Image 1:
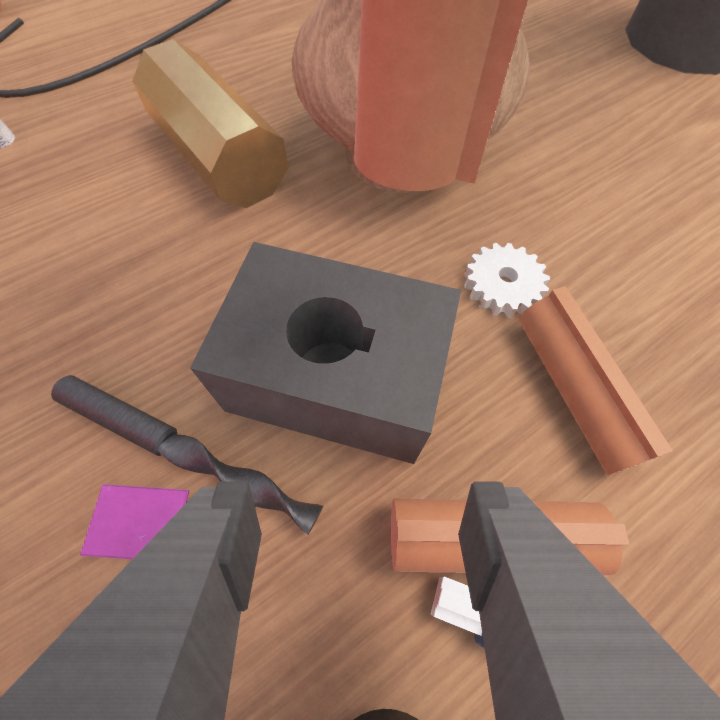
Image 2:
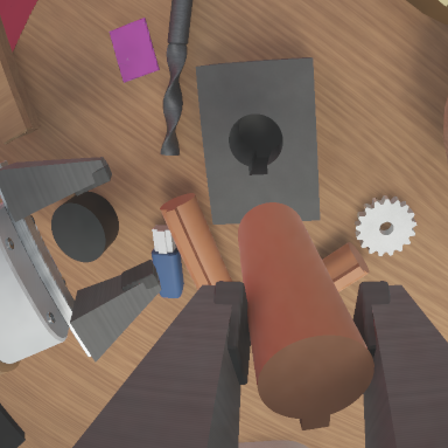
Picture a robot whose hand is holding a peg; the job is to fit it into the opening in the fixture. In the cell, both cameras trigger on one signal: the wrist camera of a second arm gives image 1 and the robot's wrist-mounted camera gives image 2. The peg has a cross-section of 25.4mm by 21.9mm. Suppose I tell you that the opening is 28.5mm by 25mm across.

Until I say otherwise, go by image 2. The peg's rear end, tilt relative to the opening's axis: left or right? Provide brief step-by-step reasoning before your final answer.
Tip at [271, 234]
50 mm back along its center line: [299, 325]
If it were straight, that would be at [256, 330]
The difference has a component of 39.8 px right
At about 4.57 px/mm, that's 39.8 / 4.57 = 8.7 mm
Its rear end leans asin(8.7 / 50) = 10° that way, so its tip points left
Answer: right

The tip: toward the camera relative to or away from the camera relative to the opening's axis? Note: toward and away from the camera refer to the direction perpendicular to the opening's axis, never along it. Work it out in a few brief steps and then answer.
Image 2: tip at [271, 234], opening at [255, 141]
Image 1: tip at [407, 160], opening at [324, 329]
Let g be the gap along the axis, d the offset away from image 2's camera, and s the offset to the right in image 2
s ≈ 15.9 mm
In image 2 it looks 24.5 mm out along the axis: 0.24 g + 0.96 d - 0.17 s = 24.5
In image 1 it looks 32.4 mm out along the axis: 0.51 g - 0.6 d + 0.62 s = 32.4
Solving: g = 59.9 mm, d = 13.4 mm
Answer: away

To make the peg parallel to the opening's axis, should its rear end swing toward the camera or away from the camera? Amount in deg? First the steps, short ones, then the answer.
Tip at [271, 234]
50 mm back along its center line: [299, 325]
If it were straight, that would be at [256, 330]
The difference has a component of 13.3 px toward the camera
At about 3.58 px/mm, that's 13.3 / 3.58 = 3.7 mm
Its rear end leans asin(3.7 / 50) = 4° that way, so its tip points away from the camera
Answer: away, 4°

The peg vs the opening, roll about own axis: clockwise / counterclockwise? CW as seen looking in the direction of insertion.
clockwise
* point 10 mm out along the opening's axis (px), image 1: [322, 312]
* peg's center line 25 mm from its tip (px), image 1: [430, 9]
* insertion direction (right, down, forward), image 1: [-0.01, 0.44, 0.90]
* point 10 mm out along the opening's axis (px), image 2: [253, 146]
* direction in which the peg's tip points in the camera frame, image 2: [-0.19, -0.26, 0.95]
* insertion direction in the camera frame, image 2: [0.00, -0.28, 0.96]
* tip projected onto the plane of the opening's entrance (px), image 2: [280, 178]
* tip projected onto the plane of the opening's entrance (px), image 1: [386, 317]

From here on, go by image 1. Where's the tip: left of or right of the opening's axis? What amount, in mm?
right, 20.2 mm

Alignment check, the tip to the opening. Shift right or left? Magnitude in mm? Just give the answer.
left, 20.2 mm
